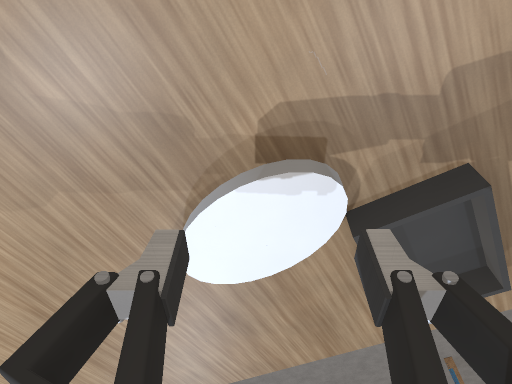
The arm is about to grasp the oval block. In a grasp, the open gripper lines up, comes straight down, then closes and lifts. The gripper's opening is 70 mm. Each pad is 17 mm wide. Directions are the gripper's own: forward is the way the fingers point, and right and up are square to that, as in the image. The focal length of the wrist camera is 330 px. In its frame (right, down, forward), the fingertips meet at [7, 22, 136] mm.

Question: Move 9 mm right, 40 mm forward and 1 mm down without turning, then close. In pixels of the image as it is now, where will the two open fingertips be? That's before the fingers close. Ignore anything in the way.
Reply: [218, 189] and [355, 189]

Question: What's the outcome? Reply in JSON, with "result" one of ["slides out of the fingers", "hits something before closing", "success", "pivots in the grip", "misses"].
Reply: {"result": "misses"}

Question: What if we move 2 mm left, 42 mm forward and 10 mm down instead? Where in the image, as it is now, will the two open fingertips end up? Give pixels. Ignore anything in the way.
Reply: [200, 201] and [331, 201]

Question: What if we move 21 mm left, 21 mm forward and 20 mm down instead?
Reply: [158, 243] and [298, 243]

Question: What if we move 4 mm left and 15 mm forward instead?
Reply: [184, 220] and [340, 220]

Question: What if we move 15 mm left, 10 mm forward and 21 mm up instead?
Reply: [148, 187] and [322, 187]
